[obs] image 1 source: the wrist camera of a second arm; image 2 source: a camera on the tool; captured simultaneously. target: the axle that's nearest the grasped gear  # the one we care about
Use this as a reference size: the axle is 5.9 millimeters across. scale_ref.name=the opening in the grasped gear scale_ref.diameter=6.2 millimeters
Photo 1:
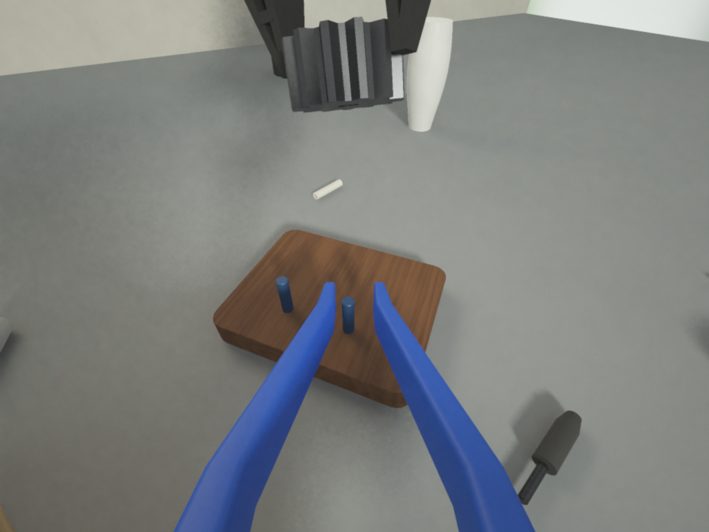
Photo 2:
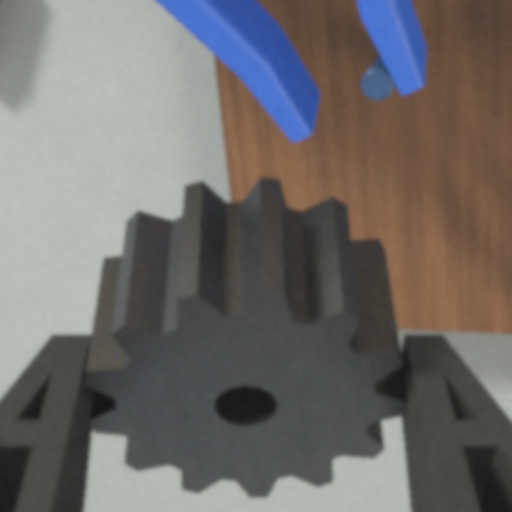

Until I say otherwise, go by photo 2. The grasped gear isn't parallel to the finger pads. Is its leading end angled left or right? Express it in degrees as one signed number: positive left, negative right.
0
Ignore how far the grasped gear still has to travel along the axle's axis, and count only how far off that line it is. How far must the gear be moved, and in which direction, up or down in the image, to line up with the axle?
1.5 mm up
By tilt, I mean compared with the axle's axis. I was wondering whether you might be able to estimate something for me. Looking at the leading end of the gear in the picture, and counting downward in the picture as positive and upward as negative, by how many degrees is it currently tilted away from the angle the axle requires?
-17°
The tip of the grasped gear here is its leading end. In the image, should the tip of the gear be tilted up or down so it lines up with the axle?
down
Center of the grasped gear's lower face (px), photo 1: (348, 105)
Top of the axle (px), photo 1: (348, 300)
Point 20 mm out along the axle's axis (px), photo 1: (347, 269)
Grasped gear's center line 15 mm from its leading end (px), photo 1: (342, 42)
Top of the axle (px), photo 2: (376, 85)
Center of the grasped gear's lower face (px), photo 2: (246, 292)
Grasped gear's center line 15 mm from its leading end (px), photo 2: (246, 399)
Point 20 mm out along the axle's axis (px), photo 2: (355, 116)
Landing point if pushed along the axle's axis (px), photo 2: (376, 93)
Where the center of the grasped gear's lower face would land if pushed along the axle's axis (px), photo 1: (349, 298)
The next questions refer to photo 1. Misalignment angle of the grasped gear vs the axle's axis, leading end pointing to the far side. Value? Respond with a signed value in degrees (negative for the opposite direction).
-23
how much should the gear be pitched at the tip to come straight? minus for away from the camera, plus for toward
-23°
